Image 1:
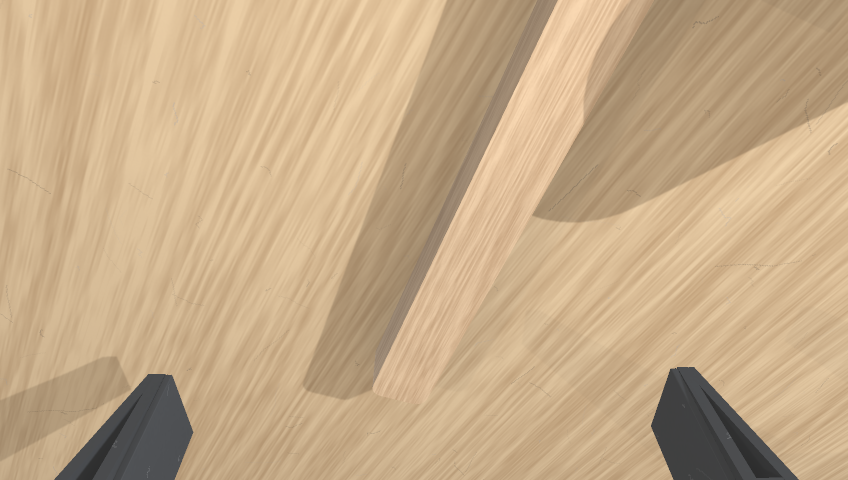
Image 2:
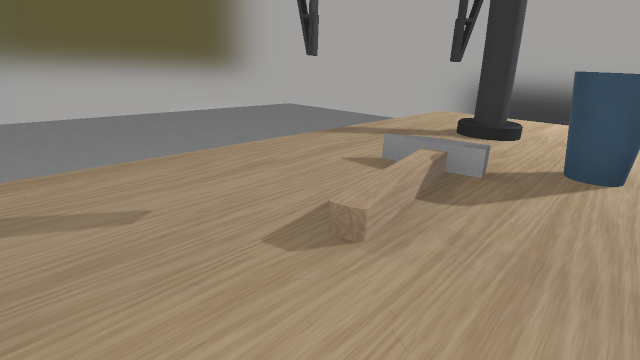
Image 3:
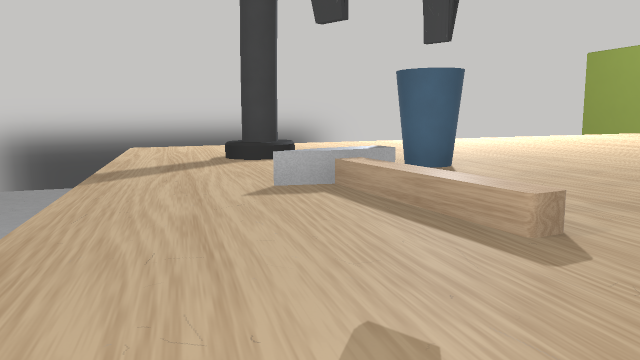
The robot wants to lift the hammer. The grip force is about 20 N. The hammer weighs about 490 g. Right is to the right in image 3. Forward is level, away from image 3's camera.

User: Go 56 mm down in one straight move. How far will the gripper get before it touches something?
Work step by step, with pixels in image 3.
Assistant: Path of the gripper's tip: (391, 33) to (390, 132)
Height above the table: 99 mm to 44 mm
Nothing is in the way.
Answer: All the way
